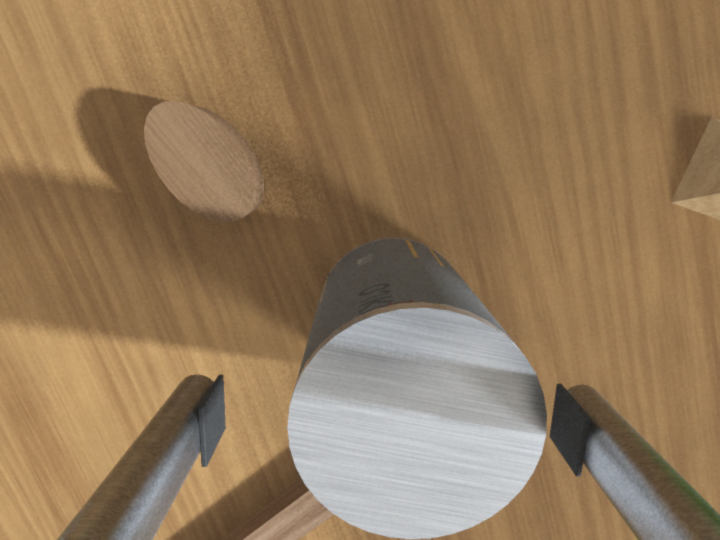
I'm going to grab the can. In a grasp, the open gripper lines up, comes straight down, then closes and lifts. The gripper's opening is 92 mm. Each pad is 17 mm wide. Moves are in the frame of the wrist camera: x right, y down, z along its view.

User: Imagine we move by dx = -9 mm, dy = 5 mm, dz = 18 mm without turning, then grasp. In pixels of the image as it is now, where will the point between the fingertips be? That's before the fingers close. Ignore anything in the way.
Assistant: (358, 404)

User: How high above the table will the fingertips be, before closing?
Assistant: 94 mm

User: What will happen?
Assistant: A finger hits the can on the way in.

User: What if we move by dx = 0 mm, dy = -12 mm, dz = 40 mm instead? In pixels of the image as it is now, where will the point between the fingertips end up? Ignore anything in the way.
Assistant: (382, 342)

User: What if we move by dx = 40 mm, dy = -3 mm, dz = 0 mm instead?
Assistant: (532, 393)

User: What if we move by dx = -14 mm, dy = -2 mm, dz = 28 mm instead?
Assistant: (343, 376)

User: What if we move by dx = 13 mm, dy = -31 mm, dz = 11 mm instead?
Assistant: (431, 292)

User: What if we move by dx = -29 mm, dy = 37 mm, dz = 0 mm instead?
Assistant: (285, 539)

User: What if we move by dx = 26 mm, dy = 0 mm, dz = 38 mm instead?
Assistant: (454, 375)

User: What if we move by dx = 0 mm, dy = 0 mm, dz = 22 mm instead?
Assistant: (384, 386)

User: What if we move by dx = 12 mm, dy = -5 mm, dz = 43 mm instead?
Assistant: (413, 359)
